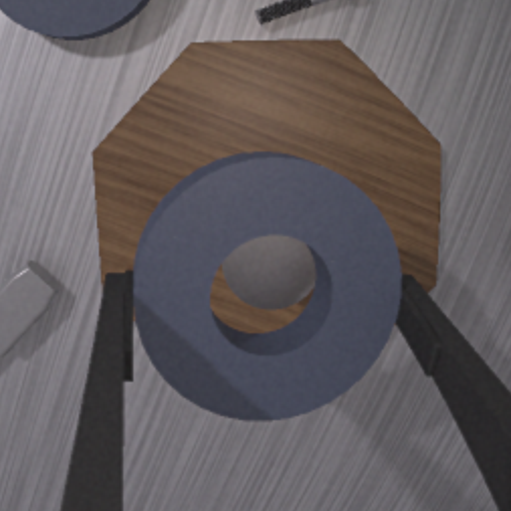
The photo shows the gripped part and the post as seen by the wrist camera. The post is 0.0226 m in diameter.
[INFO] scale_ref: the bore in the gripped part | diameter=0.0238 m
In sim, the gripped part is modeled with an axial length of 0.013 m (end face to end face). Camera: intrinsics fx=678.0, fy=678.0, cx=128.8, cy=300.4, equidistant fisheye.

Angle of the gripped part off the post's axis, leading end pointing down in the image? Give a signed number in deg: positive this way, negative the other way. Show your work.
Leading end at x=260, y=279
10 mm back along its center line: x=269, y=293
If it were straight, that would be at x=264, y=292
The difference has a component of 0.2 px down in the image
At about 5.02 px/mm, that's 0.2 / 5.02 = 0.0 mm
Its rear end leans asin(0.0 / 10) = 0° that way
=> 0
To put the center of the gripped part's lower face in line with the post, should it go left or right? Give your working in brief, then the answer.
Leading end at x=260, y=279, post at x=272, y=261
Gap along the axis ≈ 12.1 mm
Pushed straight on, it lands at x=256, y=264
Its miss has a component of 15.7 px left
Scale that way ≈ 4.45 px/mm
Offset = 15.7 / 4.45 = 3.5 mm
=> right
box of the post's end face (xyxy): [221, 211, 321, 309]
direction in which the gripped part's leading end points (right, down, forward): [0.00, -0.30, 0.95]
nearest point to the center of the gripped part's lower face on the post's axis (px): x=277, y=275
